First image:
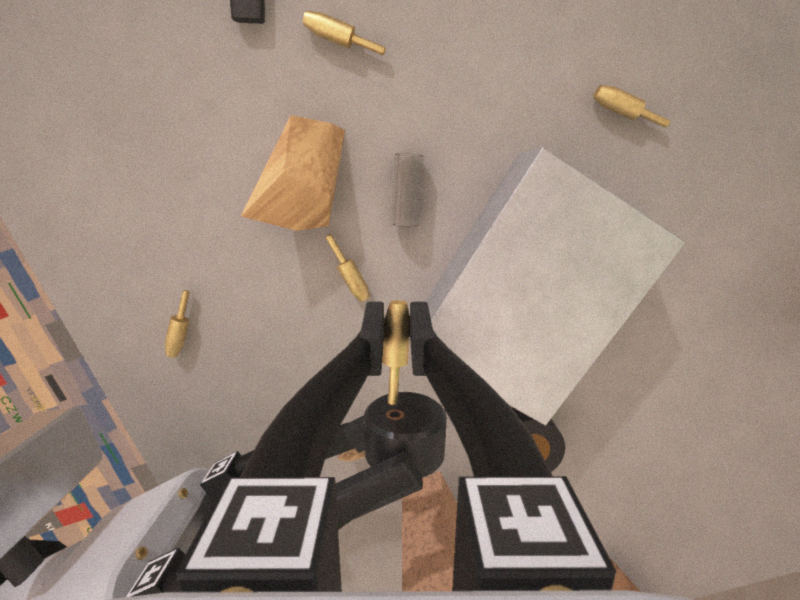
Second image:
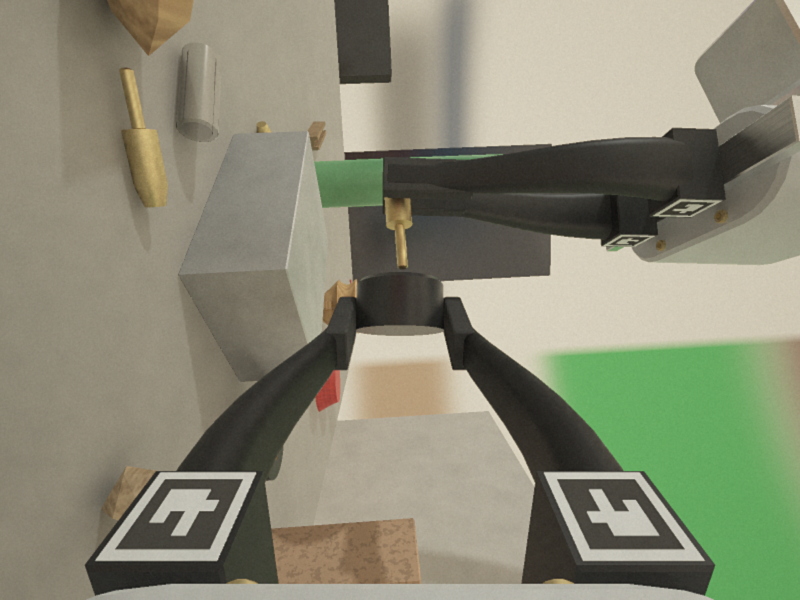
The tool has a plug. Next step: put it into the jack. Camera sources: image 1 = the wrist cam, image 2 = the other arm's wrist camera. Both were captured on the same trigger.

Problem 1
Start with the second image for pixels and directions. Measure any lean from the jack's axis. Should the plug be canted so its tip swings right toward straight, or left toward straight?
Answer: Left
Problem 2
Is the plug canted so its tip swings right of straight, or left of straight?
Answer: Right
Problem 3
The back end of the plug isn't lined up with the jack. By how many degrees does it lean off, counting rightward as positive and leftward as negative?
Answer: -4°
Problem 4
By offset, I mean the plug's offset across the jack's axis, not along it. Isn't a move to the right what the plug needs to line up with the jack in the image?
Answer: Yes
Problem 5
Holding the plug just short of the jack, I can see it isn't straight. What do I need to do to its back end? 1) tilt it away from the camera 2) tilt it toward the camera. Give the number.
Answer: 2
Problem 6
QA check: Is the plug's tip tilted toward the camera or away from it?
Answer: The tip is tilted 2° toward the camera.
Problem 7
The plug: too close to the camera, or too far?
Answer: Too close
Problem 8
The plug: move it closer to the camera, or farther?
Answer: Farther
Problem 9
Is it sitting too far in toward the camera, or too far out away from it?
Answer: Too far in toward the camera
